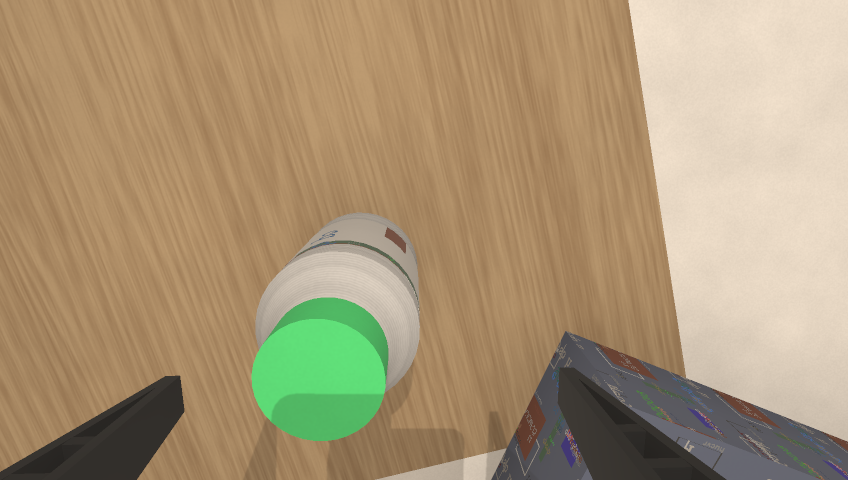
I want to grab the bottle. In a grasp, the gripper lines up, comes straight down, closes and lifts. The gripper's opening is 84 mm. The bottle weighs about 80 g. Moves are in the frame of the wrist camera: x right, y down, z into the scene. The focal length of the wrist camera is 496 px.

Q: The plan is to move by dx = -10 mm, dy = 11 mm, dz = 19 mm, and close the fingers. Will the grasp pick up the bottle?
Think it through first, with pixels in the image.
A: Open fingertips: (178, 411) and (499, 403)
Their height above the table: 68 mm
Way in: clear.
The fingers overlap it by 5 mm from their tips.
They meet a corner or a slope.
That's too steep for friction to hold.
Answer: No

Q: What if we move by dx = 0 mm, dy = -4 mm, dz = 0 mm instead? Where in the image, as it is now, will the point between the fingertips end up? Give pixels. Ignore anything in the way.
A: (371, 370)

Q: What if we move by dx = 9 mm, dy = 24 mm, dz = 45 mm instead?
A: (416, 422)

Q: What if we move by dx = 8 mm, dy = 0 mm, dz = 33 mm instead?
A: (411, 355)
